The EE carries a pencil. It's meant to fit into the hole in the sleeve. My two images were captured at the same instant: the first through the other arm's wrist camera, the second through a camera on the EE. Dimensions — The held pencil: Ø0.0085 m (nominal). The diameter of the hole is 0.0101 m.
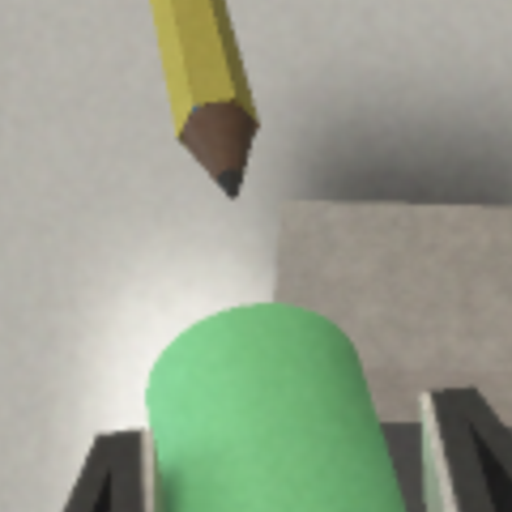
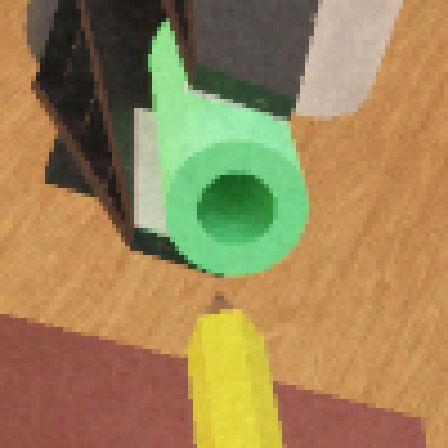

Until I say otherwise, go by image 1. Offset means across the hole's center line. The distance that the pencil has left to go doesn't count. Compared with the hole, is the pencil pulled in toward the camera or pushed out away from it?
Pulled in
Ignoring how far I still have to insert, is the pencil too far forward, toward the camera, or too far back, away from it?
It's too far forward.
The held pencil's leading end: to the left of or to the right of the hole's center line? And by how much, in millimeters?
Right, 2.0 mm
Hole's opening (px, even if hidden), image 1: [254, 388]
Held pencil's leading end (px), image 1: [233, 196]
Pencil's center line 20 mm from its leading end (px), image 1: [208, 87]
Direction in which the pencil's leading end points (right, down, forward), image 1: [0.17, 0.56, -0.81]
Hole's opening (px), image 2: [236, 209]
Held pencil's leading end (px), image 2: [218, 296]
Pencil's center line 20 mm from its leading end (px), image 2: [230, 382]
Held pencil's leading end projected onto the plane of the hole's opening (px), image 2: [206, 213]
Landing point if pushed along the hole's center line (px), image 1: [271, 354]
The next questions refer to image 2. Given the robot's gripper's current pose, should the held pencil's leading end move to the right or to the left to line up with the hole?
Right
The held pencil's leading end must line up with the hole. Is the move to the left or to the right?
Right
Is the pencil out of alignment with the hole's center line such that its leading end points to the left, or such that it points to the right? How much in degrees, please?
0°
